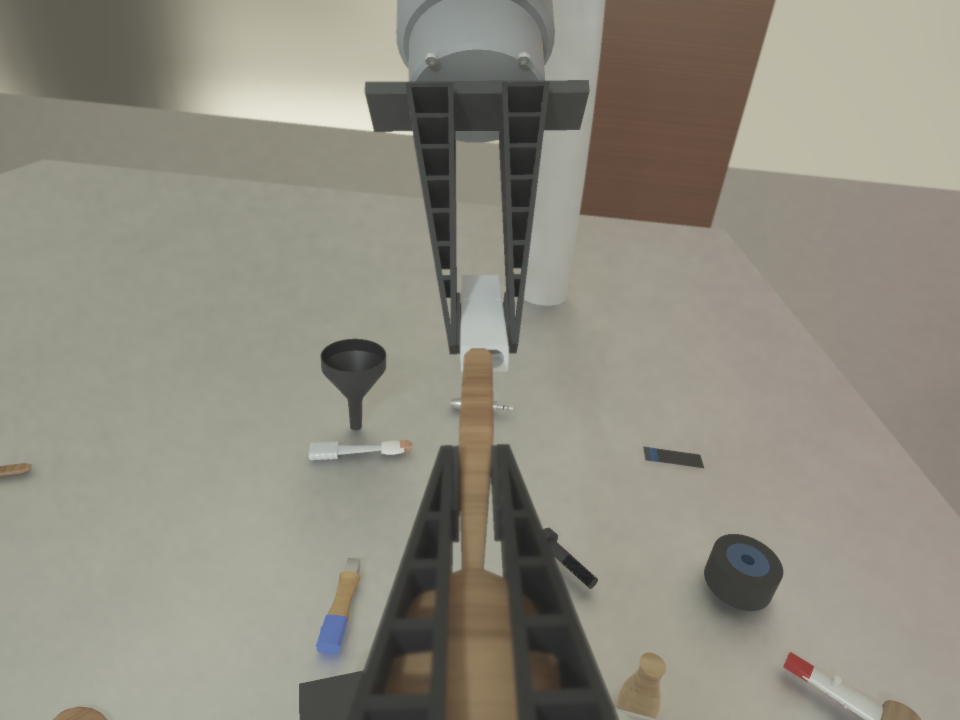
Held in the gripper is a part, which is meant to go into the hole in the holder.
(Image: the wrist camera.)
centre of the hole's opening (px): (484, 358)
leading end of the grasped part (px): (478, 350)
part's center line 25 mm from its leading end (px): (477, 393)
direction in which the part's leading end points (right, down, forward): [0.00, -0.48, 0.88]
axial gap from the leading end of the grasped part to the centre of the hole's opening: 7.6 mm
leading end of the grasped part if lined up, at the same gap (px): (485, 370)
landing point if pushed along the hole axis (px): (477, 338)
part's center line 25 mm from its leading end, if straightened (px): (480, 394)
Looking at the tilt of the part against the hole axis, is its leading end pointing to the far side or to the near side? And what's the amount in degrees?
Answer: 1° to the far side
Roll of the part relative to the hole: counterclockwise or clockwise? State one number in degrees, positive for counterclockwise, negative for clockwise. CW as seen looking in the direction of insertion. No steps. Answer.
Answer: 0
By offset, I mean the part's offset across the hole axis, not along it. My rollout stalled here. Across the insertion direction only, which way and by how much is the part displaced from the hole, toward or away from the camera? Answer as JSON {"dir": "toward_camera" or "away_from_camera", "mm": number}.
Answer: {"dir": "toward_camera", "mm": 7.5}
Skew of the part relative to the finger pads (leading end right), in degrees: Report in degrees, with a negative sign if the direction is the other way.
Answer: +2
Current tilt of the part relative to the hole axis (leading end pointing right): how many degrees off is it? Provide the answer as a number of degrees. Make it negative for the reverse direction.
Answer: +2
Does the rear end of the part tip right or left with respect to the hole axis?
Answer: left
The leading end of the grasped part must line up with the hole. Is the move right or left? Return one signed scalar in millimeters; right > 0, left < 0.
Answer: +1.9
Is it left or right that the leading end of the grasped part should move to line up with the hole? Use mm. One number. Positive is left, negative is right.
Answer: -1.9
